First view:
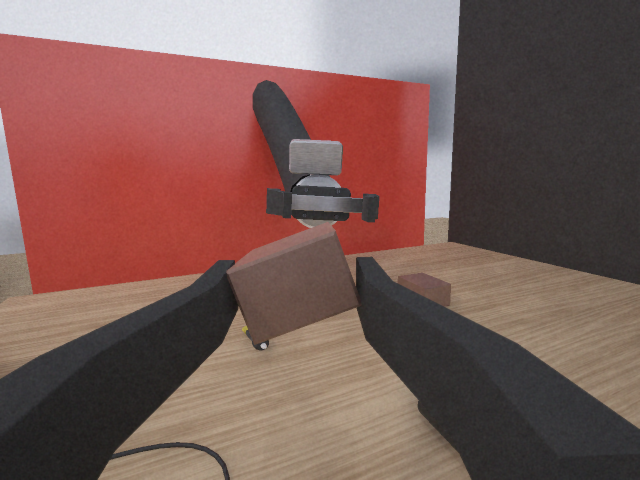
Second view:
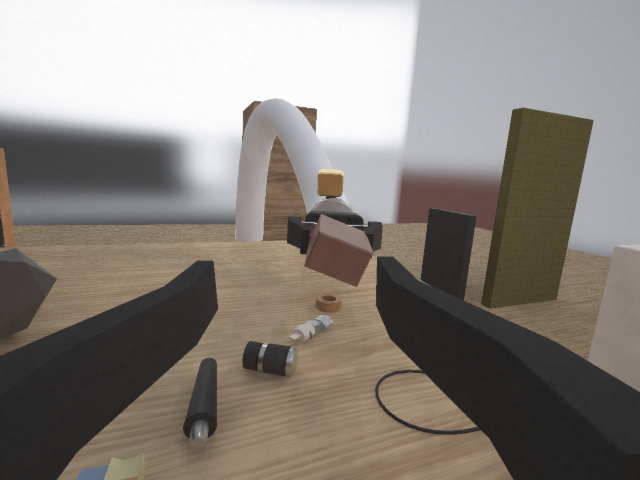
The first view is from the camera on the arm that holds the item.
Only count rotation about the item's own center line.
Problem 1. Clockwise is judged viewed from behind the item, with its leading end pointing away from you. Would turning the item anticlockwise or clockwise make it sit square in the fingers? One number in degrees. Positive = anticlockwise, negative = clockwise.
-19
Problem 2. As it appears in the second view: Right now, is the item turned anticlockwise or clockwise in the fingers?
Clockwise
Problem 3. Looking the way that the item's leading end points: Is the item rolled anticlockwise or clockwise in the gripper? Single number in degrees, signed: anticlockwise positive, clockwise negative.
19
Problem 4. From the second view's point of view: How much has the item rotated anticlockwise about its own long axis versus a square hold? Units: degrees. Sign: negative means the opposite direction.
-19
